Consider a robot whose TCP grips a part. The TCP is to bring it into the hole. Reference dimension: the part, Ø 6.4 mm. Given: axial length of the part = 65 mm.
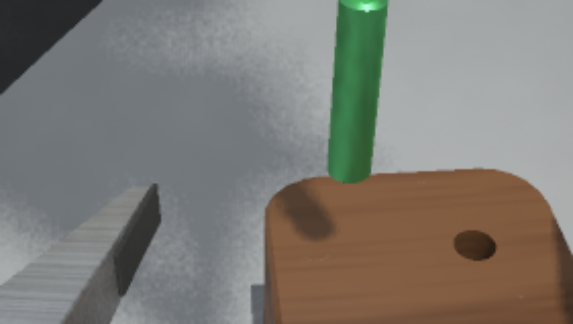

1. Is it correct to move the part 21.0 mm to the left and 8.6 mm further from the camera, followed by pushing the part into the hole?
Not yet. That move goes the wrong way. Move the part 21.0 mm to the right and 8.6 mm further from the camera. Then slide it straight in.
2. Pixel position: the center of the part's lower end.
[348, 172]
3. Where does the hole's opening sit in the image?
[474, 245]
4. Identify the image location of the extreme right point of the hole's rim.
[496, 248]
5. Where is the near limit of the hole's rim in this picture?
[473, 260]
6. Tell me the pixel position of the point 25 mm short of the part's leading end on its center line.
[361, 23]
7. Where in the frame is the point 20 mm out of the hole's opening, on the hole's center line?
[494, 150]
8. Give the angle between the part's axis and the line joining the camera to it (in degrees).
50°
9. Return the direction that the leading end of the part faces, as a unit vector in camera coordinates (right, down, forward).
[-0.06, 0.84, 0.55]
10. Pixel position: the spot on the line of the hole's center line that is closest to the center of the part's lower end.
[493, 156]
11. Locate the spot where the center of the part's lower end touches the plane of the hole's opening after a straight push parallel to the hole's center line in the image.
[340, 262]
